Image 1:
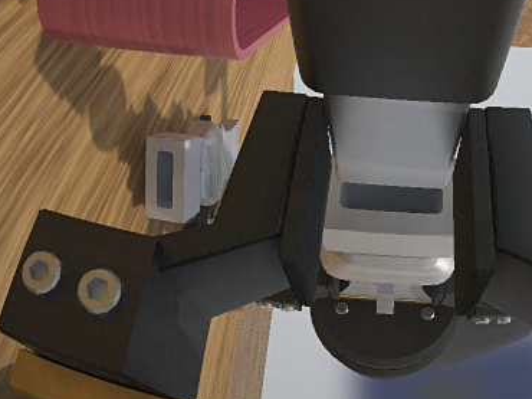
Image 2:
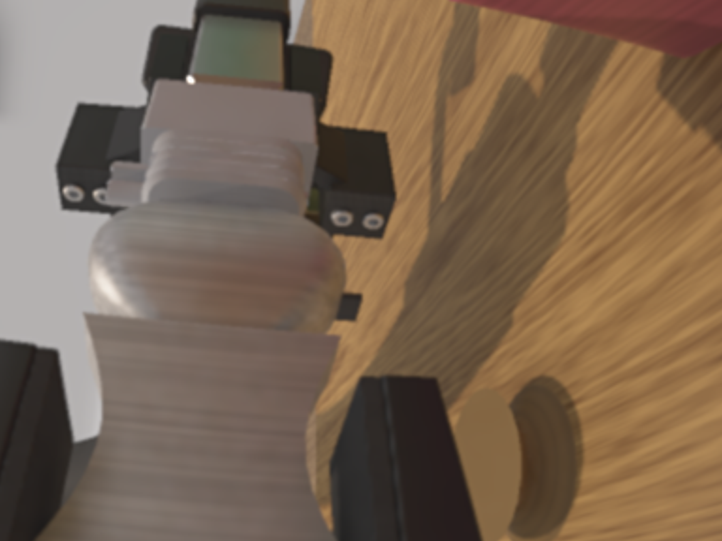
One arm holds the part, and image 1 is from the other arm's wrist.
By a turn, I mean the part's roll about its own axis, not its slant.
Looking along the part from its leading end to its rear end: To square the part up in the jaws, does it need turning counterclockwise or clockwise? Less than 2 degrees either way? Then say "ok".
ok

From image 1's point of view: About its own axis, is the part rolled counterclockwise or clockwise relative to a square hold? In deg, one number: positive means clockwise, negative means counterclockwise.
0
